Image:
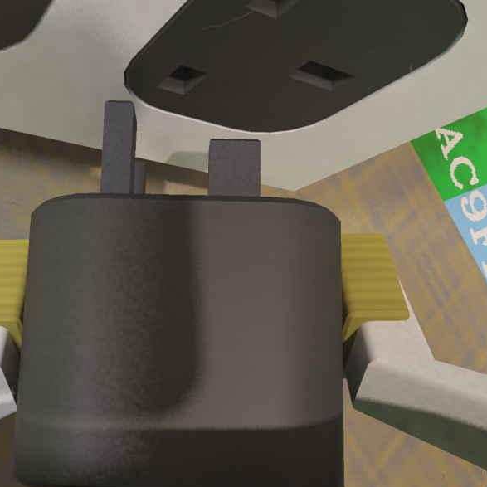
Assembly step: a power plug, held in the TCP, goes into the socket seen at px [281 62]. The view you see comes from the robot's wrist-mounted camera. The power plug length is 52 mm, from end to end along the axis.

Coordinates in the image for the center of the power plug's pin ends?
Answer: (187, 141)

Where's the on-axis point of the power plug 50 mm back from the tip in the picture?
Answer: (177, 463)

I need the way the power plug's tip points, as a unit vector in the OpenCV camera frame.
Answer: [0.04, -0.99, 0.17]

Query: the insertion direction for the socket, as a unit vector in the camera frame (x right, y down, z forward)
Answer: [0.00, -0.98, 0.18]

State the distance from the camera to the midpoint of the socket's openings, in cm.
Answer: 9.4 cm

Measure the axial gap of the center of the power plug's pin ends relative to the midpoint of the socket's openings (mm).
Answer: 5.5 mm

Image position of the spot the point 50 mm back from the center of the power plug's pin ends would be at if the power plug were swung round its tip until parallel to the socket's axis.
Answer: (190, 463)

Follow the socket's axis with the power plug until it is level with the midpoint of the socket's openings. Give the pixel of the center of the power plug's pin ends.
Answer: (187, 109)

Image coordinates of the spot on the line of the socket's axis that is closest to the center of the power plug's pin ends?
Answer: (282, 99)

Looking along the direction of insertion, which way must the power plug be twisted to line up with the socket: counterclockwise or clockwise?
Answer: clockwise

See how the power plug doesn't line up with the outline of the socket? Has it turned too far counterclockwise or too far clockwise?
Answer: counterclockwise

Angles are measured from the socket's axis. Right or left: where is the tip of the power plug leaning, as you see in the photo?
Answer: right

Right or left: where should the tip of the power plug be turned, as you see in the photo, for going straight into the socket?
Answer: left

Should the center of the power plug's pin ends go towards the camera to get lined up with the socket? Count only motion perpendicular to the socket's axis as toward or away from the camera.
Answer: yes
